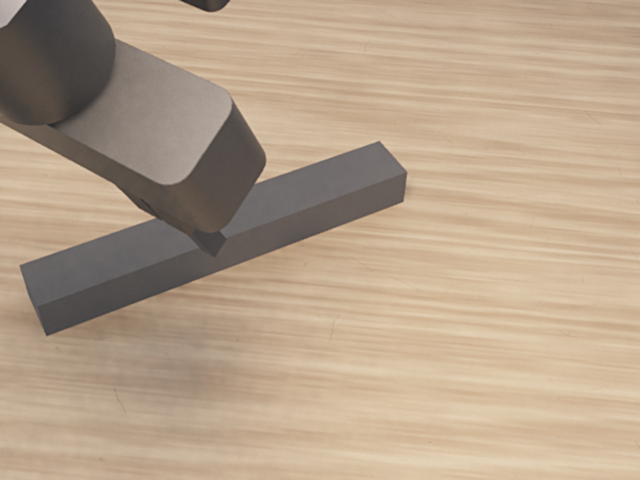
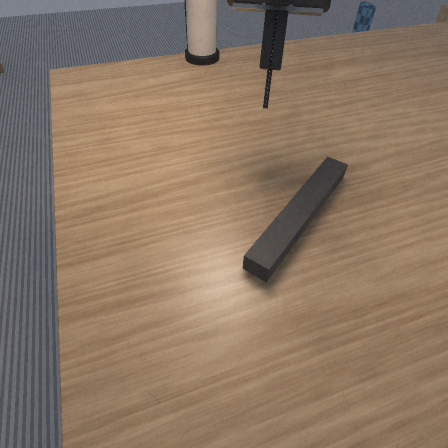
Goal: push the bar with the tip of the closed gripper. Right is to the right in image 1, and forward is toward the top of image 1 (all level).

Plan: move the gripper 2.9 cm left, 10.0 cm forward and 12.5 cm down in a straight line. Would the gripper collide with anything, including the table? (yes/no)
yes
